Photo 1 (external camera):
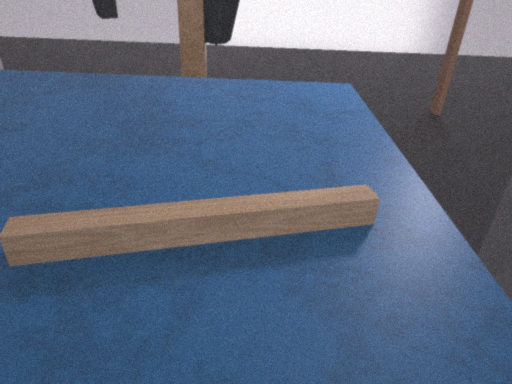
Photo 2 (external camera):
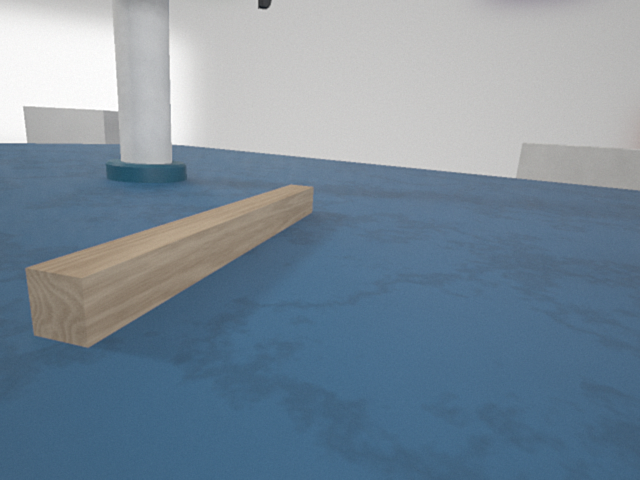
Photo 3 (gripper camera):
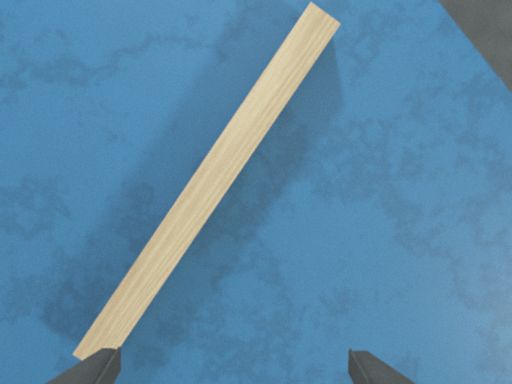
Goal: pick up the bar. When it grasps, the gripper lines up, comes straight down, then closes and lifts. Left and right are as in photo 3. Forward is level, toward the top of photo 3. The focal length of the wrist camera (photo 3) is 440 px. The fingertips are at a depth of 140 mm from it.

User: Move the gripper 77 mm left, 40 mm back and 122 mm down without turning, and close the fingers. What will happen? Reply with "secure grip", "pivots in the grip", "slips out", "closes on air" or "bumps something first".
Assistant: pivots in the grip

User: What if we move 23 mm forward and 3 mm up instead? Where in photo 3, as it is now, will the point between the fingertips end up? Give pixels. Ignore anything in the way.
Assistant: (235, 292)

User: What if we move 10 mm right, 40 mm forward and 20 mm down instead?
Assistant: (264, 222)

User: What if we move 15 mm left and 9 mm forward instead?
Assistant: (187, 333)

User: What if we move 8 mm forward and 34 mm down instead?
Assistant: (236, 298)
